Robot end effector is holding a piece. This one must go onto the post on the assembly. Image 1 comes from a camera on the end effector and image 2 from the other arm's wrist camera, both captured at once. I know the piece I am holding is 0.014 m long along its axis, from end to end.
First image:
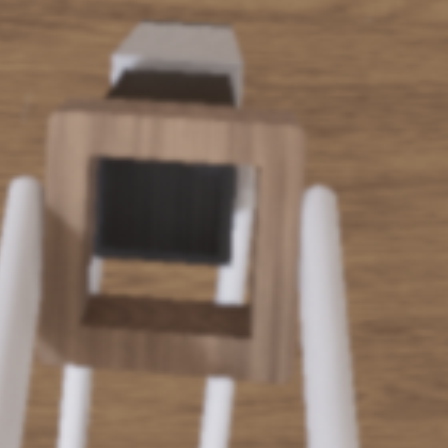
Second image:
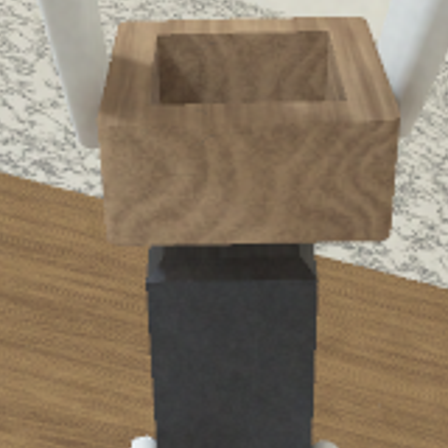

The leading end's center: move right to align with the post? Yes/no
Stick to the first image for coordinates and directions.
no
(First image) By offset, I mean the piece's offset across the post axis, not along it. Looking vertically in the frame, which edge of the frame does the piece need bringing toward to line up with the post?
The top edge
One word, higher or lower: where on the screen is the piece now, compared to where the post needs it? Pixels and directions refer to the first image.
lower
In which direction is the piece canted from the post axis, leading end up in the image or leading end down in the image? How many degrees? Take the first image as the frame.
0°
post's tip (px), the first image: [162, 193]
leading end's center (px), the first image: [173, 219]
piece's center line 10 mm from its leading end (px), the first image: [170, 238]
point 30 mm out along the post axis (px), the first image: [152, 249]
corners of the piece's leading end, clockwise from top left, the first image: [62, 95], [297, 110], [285, 345], [51, 326]
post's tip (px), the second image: [230, 222]
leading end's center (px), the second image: [245, 178]
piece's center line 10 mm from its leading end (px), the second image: [244, 99]
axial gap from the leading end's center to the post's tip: 7.1 mm
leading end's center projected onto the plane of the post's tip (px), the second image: [245, 229]
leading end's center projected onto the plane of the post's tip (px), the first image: [174, 207]
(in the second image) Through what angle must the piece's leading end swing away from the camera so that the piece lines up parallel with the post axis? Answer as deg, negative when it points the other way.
0
